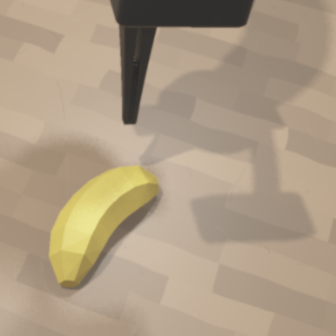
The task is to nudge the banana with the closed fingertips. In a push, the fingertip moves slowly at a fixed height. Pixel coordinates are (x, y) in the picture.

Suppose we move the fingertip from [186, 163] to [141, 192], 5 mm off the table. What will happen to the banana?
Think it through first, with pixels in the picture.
In the picture, it goes mostly left.
The center of mass is at [99, 214]. Projected to the push's height, it's at [97, 220].
The push's line passes through the center of mass.
Pushing left, through the center of mass, slides it with almost no turn.
Answer: It slides along with almost no turn.
